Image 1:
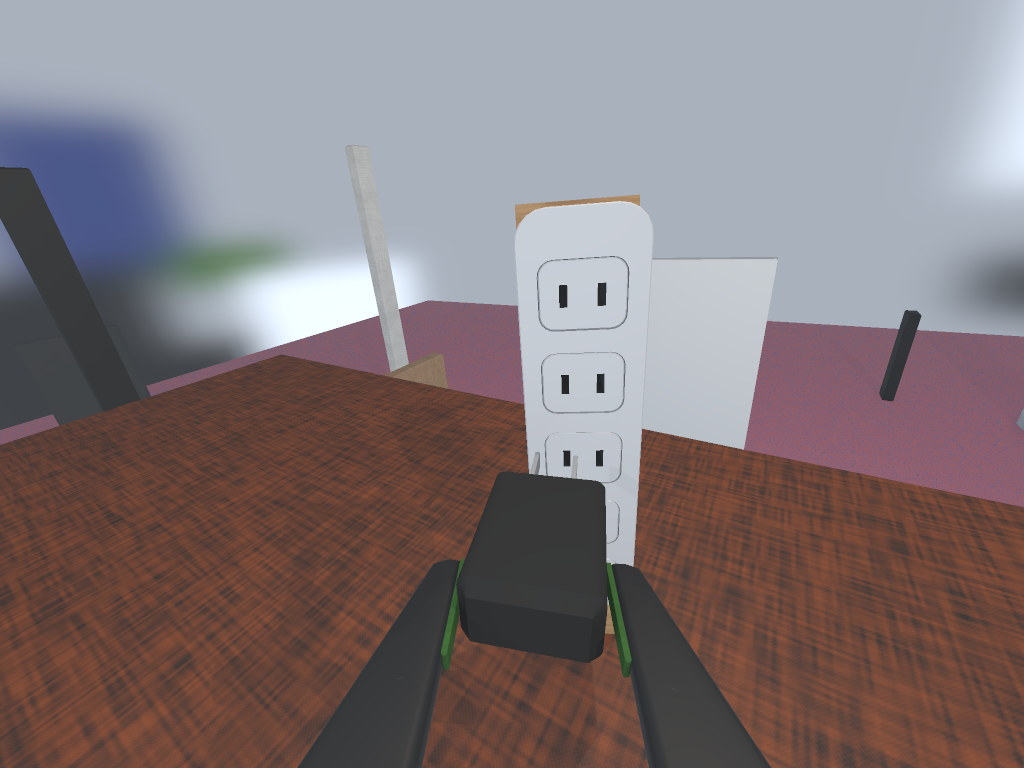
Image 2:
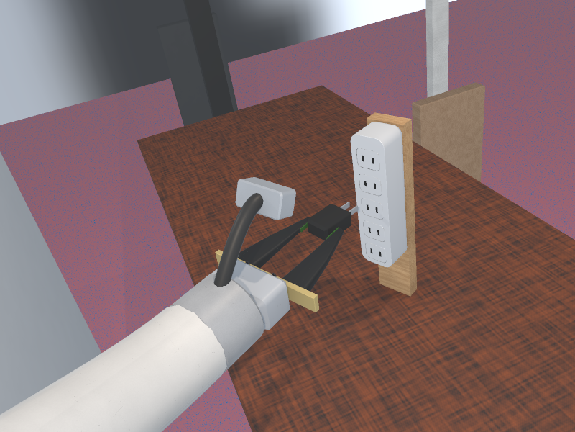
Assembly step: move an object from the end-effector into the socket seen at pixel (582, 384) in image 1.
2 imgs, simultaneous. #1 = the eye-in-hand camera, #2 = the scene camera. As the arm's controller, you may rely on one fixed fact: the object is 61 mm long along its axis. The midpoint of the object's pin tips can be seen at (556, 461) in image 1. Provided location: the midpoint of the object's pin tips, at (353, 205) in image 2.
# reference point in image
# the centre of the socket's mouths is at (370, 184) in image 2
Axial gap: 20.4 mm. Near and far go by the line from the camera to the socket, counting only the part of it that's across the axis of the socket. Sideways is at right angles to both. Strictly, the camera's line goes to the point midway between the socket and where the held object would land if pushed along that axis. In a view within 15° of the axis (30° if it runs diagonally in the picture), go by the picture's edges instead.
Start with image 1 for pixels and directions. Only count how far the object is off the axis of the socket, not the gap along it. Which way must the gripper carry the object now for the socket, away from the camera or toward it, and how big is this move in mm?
Toward the camera, 18.8 mm.
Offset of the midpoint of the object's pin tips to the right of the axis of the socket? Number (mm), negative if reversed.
-11.2
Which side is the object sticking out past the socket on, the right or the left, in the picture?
left
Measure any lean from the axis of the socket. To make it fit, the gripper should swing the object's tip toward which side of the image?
Left
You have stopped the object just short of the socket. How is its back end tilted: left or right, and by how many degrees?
Left, 6°
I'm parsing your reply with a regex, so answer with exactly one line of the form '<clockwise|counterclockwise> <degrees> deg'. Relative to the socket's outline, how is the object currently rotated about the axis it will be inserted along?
clockwise 3 deg
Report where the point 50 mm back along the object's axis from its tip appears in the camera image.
(534, 586)
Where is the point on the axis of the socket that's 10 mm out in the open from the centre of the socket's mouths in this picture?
(584, 395)
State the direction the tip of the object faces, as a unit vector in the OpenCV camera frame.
[0.20, -0.40, 0.90]
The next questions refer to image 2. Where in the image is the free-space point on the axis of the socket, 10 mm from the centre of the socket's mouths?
(365, 189)
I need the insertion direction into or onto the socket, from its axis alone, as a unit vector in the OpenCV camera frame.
[0.66, -0.50, 0.57]
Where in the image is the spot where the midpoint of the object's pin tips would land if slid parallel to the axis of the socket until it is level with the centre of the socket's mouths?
(363, 197)
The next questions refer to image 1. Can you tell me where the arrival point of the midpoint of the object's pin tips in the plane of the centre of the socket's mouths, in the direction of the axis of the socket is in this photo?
(556, 430)
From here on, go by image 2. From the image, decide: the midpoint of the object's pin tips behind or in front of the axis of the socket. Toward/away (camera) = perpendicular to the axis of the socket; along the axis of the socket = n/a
Behind
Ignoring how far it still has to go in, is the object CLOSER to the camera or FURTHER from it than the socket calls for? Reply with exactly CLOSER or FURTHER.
FURTHER
